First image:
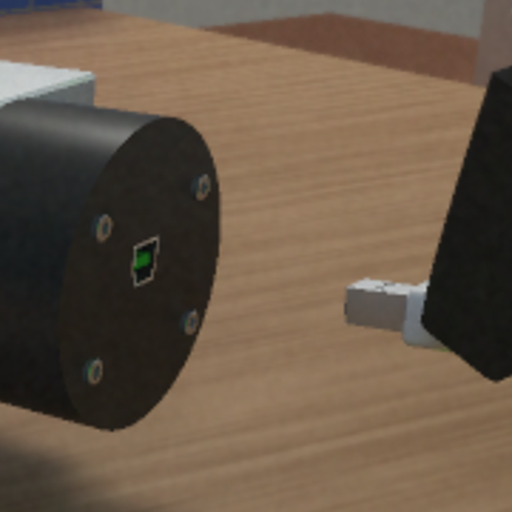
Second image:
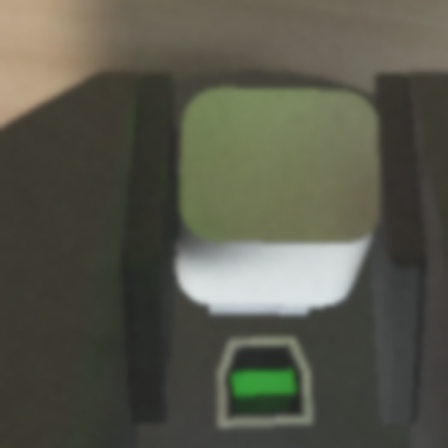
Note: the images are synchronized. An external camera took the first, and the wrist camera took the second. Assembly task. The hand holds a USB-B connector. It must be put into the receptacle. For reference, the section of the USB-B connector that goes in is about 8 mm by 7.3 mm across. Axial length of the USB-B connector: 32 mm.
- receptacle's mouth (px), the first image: [144, 262]
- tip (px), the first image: [353, 301]
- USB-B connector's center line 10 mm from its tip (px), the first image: [406, 309]
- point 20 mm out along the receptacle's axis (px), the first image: [237, 280]
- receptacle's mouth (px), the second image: [264, 381]
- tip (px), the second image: [258, 269]
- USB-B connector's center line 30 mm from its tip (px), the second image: [279, 172]
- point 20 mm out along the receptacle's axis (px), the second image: [274, 335]
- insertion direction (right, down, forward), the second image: [-0.06, 0.48, 0.88]
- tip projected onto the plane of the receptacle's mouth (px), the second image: [240, 377]
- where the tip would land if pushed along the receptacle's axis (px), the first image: [150, 261]

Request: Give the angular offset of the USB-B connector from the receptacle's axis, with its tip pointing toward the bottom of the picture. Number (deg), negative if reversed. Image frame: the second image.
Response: -3

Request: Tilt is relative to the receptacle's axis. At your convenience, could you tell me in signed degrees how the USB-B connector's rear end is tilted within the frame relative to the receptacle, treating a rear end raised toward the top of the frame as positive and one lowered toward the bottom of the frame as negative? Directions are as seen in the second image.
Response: -3°

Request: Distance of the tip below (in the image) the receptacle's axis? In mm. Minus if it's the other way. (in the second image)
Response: -0.3

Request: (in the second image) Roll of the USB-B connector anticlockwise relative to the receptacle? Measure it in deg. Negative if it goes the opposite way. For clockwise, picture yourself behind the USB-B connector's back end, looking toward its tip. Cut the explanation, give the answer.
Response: -3

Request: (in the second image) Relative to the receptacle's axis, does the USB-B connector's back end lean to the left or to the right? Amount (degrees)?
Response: 0°
